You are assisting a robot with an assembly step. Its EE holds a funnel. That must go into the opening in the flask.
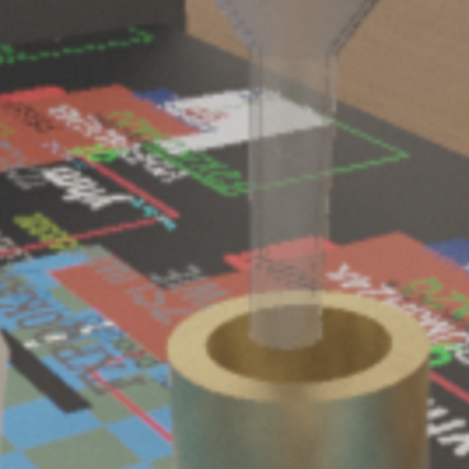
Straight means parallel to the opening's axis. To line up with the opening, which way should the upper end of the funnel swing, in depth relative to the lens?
Toward the lens
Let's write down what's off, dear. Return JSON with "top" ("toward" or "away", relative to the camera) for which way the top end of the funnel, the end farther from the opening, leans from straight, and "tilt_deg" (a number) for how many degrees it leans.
{"top": "away", "tilt_deg": 4}
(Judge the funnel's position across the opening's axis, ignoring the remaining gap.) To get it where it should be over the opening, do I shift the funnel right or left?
right
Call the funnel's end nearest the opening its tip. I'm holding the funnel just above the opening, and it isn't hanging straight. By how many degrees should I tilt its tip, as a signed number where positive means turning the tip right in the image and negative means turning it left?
3°
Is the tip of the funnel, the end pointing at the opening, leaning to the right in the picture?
No
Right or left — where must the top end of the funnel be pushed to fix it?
It must be pushed to the left.
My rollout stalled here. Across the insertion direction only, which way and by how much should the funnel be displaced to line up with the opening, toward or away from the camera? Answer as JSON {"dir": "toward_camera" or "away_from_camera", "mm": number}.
{"dir": "away_from_camera", "mm": 2.9}
